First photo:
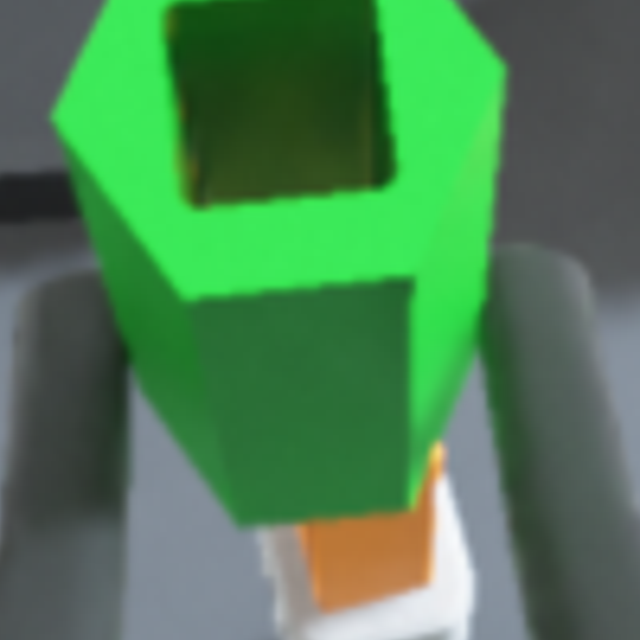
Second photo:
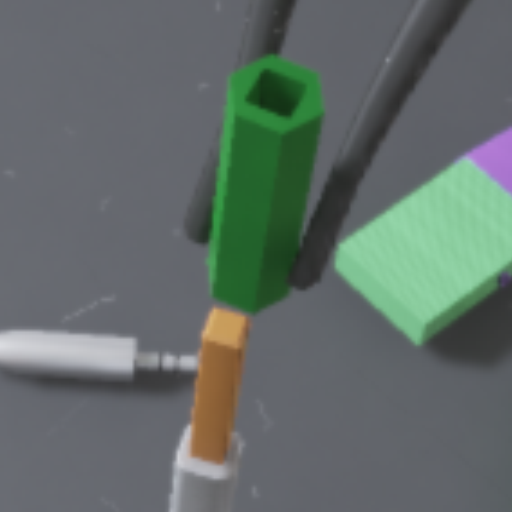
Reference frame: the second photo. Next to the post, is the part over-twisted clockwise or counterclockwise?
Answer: clockwise
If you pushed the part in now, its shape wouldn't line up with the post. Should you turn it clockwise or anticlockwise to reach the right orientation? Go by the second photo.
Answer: Turn it anticlockwise.
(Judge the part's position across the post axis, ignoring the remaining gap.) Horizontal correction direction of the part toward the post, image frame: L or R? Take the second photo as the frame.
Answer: L
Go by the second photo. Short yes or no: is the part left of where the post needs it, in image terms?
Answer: No
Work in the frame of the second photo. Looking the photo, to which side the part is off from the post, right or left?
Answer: Right
